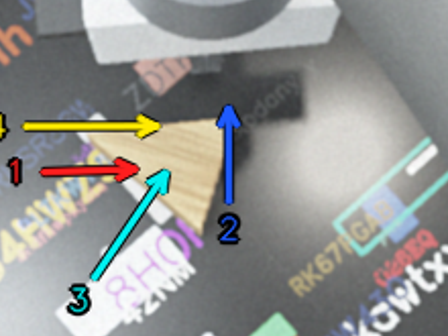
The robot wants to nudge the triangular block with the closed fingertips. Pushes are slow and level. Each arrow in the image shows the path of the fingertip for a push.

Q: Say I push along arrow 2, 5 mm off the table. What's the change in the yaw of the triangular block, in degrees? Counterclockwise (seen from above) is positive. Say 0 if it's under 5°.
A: 15
